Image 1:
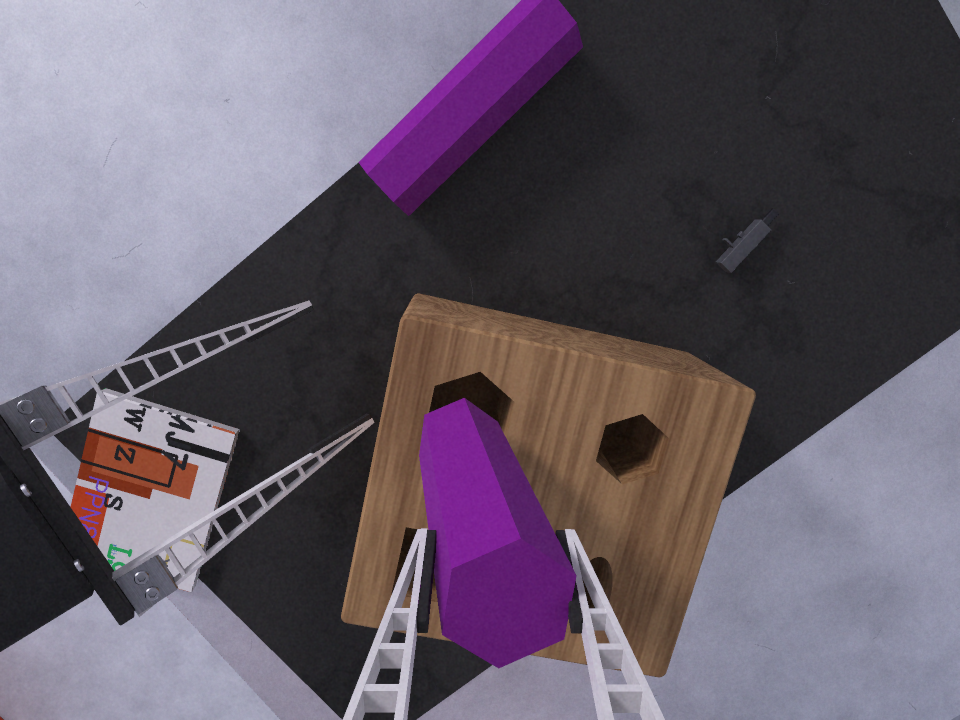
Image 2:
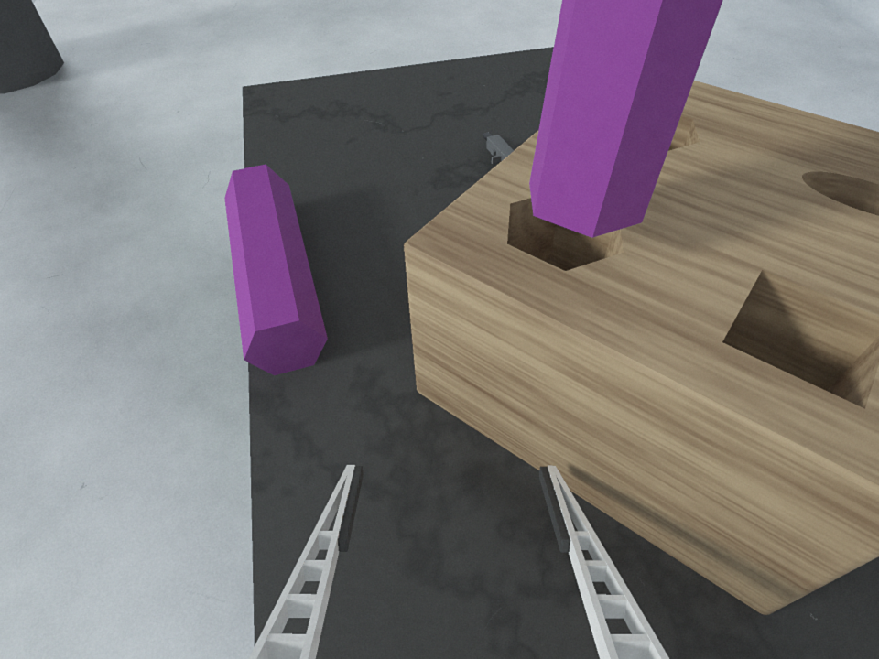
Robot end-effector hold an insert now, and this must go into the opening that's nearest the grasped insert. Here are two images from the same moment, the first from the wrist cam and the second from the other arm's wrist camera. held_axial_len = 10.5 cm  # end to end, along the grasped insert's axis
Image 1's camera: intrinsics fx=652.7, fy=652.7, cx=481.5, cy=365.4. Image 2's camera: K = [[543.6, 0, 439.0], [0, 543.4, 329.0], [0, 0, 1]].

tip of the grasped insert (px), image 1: (458, 438)
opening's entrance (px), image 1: (470, 416)
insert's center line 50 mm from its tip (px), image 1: (476, 496)
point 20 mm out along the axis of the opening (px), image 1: (471, 433)
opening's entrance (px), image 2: (564, 226)
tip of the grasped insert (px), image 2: (583, 202)
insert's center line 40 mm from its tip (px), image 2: (627, 37)
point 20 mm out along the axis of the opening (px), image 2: (576, 166)
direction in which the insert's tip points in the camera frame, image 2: [-0.04, 0.70, 0.71]
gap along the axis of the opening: 13.2 mm
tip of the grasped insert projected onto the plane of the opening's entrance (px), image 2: (574, 240)
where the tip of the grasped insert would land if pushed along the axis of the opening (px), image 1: (458, 427)

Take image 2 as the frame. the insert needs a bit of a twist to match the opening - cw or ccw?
cw

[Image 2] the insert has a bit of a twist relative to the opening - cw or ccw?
ccw

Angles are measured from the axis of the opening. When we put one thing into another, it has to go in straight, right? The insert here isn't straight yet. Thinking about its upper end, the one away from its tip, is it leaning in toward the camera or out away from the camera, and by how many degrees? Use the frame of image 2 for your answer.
Out away from the camera, 6 degrees.

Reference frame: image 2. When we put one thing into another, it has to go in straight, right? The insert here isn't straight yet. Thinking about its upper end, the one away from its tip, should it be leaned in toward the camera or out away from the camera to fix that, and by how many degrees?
In toward the camera, 6 degrees.

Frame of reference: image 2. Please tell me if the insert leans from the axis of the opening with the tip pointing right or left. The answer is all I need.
left

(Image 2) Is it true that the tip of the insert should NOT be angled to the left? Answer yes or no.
yes

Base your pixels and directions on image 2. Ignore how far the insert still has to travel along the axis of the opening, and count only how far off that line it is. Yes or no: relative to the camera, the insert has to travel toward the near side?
No

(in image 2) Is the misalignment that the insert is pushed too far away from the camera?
No
